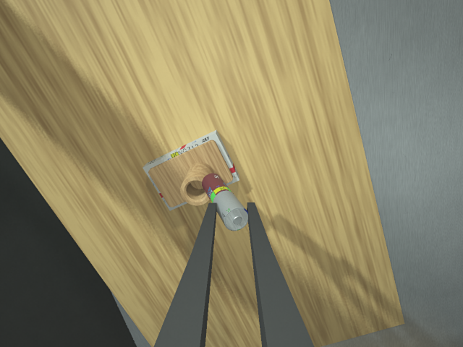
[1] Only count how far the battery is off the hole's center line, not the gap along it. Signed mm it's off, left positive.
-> -12 mm

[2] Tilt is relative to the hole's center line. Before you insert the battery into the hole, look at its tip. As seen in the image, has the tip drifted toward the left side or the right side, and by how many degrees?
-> The left side, 19 degrees

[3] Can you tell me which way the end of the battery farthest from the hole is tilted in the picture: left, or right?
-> Right

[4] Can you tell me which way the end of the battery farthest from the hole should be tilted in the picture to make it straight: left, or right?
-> Left

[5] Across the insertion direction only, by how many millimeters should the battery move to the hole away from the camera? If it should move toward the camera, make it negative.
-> +14 mm
